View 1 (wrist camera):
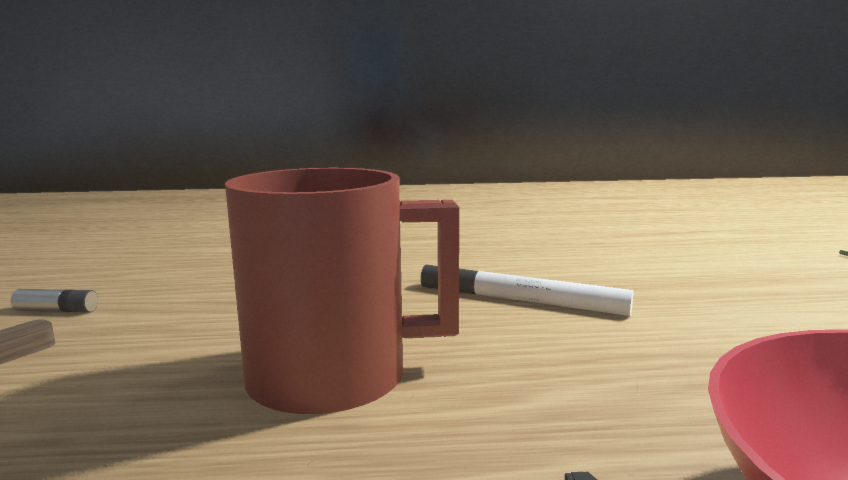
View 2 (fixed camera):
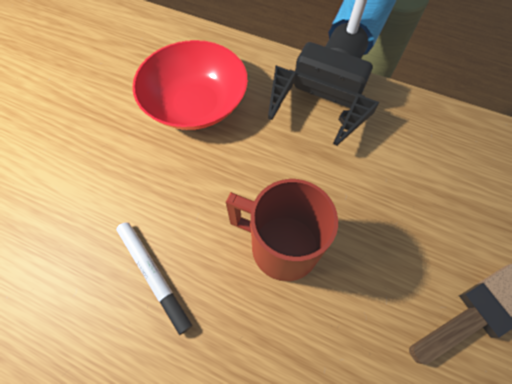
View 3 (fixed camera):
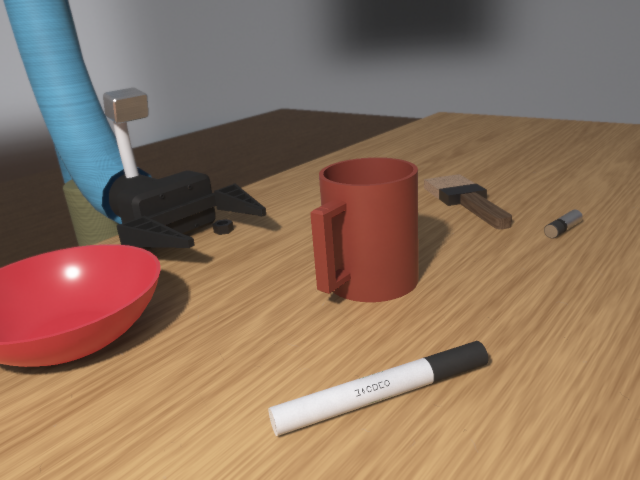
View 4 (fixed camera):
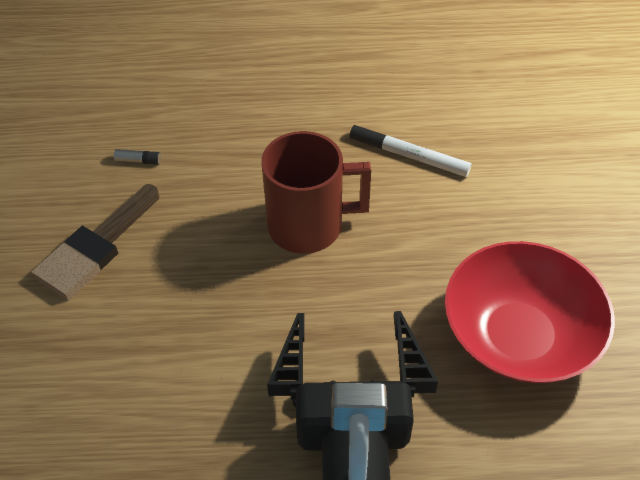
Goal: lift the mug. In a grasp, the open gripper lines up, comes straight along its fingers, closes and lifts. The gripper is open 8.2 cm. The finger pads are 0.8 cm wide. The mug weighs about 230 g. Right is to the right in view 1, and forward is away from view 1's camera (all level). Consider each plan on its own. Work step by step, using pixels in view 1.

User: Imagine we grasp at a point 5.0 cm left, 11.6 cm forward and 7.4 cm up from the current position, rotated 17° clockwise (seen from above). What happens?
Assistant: Open fingertips: [212, 157] and [388, 161]
Their height above the table: 10.9 cm
Way in: clear.
Between the pads: nothing. They close 0.7 cm to the side of it.
Answer: The fingers miss it, and close on air.

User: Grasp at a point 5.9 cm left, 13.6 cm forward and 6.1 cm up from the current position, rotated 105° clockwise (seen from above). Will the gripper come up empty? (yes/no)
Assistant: Open fingertips: [240, 197] and [322, 170]
Their height above the table: 9.6 cm
Way in: clear.
The fingers overlap it by 2.6 cm from their tips.
Width at the pads: 7.1 cm
Once gripped, the pads press on it about 20° from head-on.
Weight: about 230 g
Center of mass: [333, 292]
The pads can hold that.
Answer: no
